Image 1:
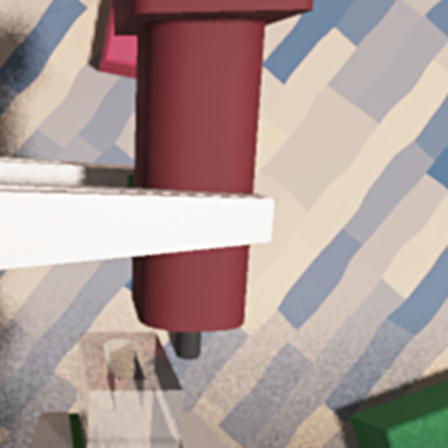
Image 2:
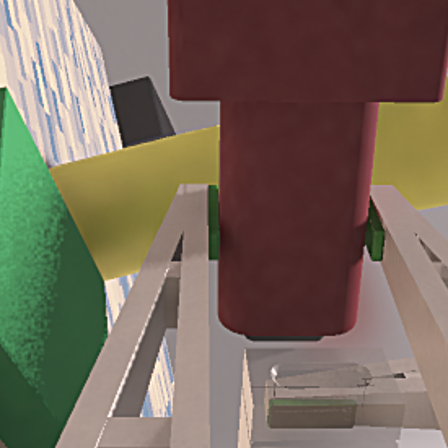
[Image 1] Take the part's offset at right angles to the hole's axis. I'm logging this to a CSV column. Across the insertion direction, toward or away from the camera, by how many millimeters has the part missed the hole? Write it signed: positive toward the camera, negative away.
-5.8
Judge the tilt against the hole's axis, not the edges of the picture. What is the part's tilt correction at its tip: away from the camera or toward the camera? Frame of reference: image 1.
The tip needs 2° away from the camera.
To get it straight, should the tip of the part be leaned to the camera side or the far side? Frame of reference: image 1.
Lean it 2° to the far side.
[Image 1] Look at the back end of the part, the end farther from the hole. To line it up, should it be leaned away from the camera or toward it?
Toward it
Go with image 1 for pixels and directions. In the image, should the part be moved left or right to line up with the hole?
Left
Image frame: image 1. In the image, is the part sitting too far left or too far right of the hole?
Right
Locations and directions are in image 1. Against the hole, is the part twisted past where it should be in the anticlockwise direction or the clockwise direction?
clockwise
